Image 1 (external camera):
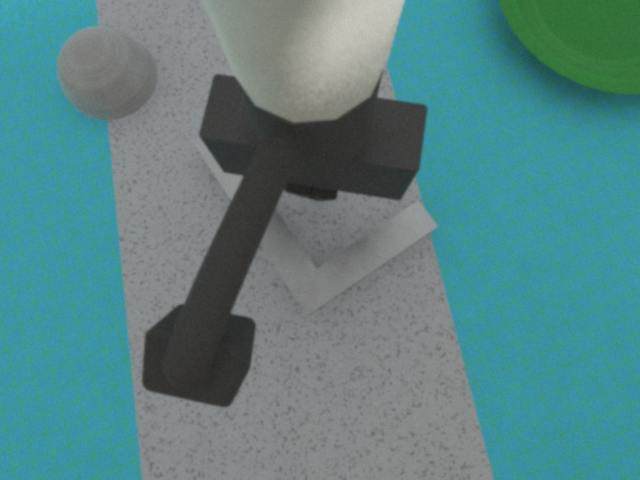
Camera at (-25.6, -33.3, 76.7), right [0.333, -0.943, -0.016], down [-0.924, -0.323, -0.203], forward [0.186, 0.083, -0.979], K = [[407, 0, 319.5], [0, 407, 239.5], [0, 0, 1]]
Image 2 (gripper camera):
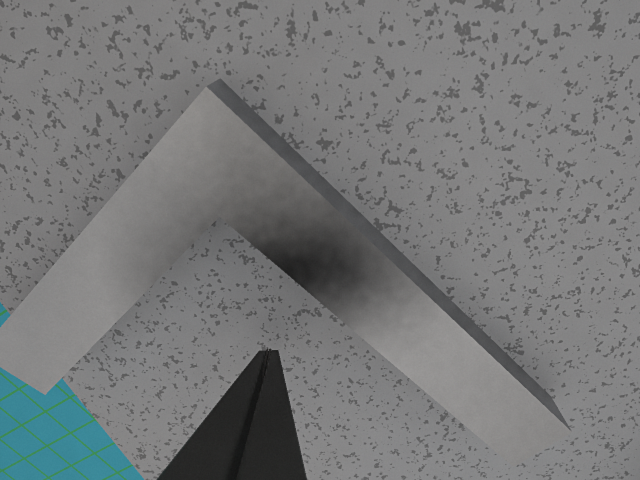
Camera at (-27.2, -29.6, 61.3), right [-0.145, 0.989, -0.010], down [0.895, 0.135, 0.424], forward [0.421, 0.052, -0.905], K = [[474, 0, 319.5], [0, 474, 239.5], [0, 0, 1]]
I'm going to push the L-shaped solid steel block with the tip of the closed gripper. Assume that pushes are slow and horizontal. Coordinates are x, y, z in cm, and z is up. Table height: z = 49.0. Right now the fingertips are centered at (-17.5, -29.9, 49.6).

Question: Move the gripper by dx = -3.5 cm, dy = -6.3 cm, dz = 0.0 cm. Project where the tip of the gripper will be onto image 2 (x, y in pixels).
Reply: (50, 228)

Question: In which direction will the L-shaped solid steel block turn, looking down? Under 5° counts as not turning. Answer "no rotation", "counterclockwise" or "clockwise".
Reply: clockwise
